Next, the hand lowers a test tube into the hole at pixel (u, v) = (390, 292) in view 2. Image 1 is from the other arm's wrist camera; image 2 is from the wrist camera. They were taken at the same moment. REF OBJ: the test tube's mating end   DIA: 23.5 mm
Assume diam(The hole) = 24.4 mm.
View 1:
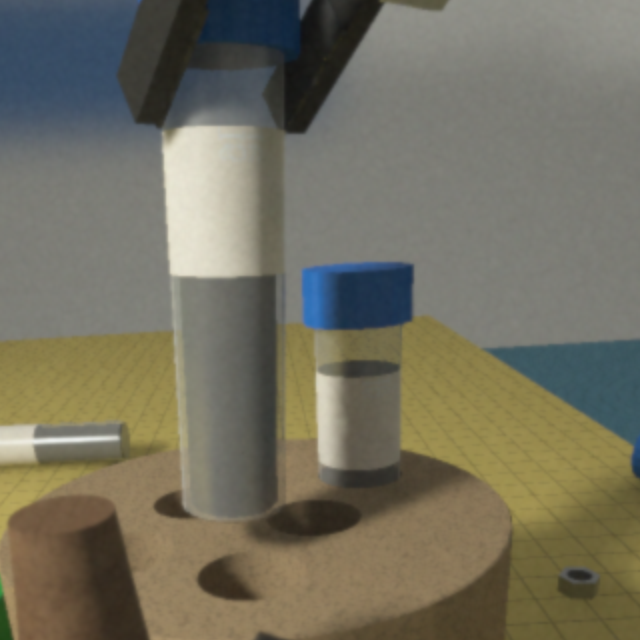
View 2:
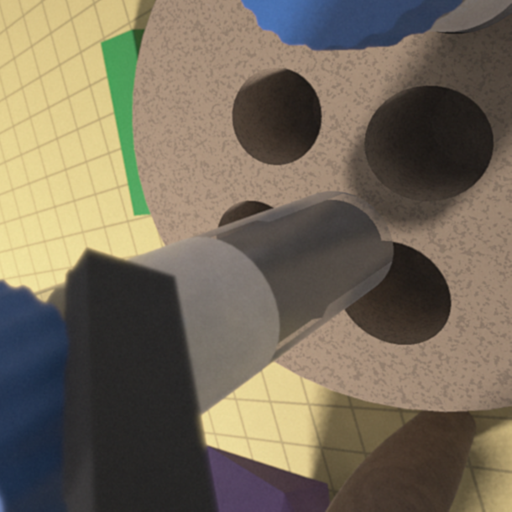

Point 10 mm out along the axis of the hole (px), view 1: (249, 532)
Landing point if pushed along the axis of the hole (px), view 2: (356, 232)
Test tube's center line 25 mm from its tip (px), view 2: (285, 269)
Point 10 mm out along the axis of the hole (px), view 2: (372, 306)
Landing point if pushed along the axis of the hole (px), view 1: (237, 547)
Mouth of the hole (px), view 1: (252, 574)
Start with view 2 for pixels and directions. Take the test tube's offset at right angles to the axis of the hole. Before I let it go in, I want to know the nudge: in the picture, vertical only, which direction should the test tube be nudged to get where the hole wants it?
Down
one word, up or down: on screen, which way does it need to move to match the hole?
down
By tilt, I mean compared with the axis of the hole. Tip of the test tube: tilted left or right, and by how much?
Left by 2°
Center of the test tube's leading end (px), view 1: (234, 506)
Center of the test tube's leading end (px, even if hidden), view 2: (337, 242)
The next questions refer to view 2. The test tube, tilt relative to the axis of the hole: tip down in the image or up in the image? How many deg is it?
2° down
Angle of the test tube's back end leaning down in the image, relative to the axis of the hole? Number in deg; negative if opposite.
-2
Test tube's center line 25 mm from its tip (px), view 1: (231, 399)
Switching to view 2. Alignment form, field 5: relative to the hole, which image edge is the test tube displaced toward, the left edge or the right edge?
Left edge
